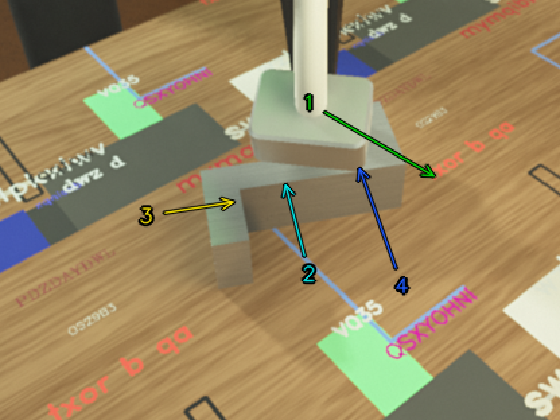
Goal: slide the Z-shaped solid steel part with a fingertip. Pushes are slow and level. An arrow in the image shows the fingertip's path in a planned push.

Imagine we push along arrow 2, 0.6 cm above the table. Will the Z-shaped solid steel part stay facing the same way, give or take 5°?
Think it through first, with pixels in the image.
The push goes from (304, 256) to (285, 185).
In the image, it goes mostly up.
The center of mass is at (304, 189). Projected to the push's height, it's at (304, 204).
The push's line passes left of the center of mass.
Pushing up, left of the center of mass, turns it clockwise.
Answer: No.
